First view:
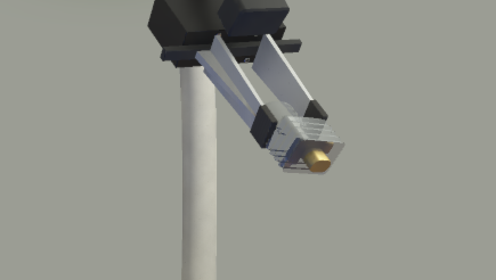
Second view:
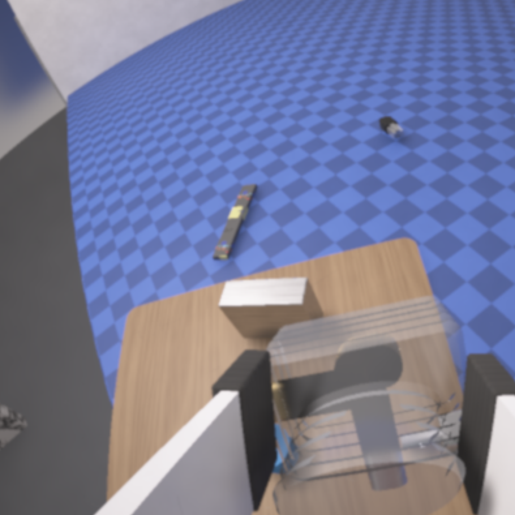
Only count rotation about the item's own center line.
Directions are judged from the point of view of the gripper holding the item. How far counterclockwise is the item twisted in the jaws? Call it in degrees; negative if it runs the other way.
13
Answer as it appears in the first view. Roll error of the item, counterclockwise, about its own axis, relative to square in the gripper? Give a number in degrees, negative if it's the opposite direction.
-13
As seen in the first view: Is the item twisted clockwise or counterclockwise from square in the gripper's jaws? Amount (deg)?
clockwise, 13°
